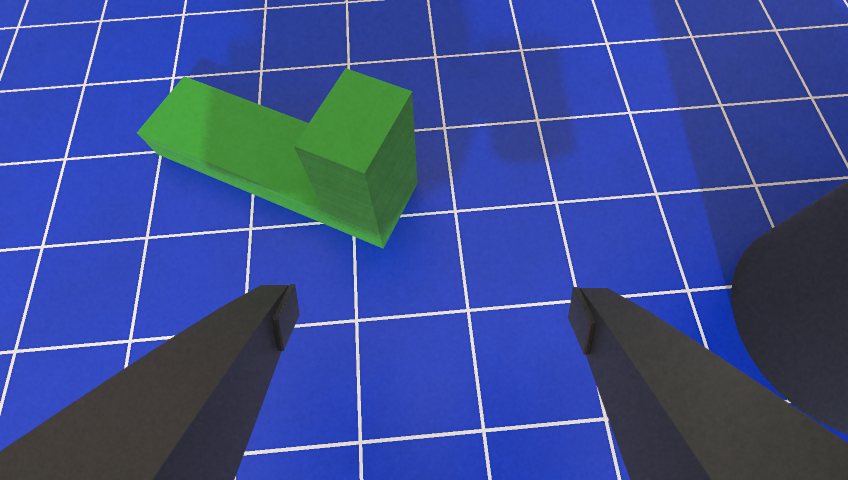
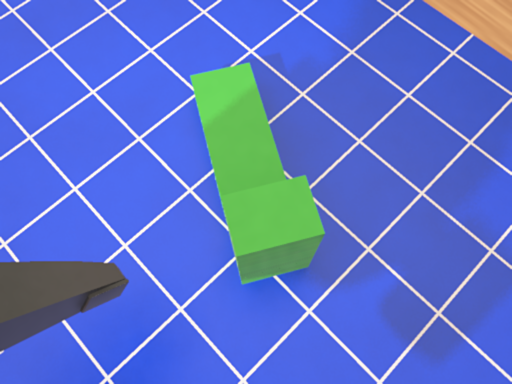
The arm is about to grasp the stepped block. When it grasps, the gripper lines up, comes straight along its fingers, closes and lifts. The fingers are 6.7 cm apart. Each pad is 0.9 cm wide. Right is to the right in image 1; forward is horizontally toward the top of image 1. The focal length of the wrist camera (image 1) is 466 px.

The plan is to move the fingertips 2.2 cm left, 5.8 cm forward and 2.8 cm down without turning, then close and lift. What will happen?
It's held firmly, and lifts cleanly.

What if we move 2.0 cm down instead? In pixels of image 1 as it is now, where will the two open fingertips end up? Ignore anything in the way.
(316, 319) and (550, 321)

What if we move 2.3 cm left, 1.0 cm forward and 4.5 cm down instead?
(269, 307) and (463, 309)

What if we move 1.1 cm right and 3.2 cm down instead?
(359, 328) and (577, 330)

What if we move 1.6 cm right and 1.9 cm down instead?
(371, 318) and (608, 320)

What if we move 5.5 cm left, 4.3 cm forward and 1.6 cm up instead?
(83, 118) and (345, 119)

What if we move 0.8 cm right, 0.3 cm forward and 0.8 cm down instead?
(337, 298) and (591, 300)

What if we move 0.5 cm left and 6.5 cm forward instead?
(304, 92) and (525, 92)
